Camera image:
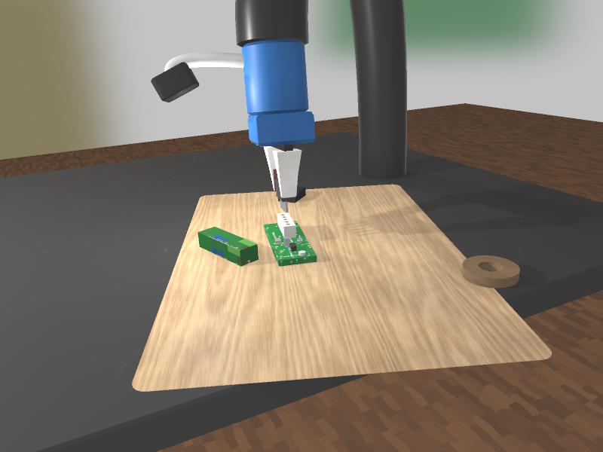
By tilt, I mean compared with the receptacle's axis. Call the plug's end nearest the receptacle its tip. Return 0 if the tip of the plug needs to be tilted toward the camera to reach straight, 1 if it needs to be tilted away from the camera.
1

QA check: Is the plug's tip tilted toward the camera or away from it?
The tip is tilted 8.0° toward the camera.

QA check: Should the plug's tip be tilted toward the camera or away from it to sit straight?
The tip should be tilted 8.0° away from the camera.
